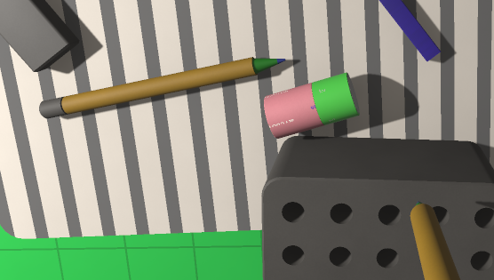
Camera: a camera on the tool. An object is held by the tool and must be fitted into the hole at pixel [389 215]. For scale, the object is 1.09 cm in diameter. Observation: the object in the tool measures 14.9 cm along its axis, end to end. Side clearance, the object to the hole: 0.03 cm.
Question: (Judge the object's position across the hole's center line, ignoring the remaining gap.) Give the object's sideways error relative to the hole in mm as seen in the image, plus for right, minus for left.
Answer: +14.9 mm
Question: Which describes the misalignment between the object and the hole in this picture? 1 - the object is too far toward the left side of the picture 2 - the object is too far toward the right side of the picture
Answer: 2
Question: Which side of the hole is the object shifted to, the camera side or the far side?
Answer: The camera side, 13.6 mm.
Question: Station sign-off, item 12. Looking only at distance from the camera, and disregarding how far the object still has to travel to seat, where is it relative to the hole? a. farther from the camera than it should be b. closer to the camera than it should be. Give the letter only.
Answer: b
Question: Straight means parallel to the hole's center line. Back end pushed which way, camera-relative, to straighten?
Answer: Away from the camera.
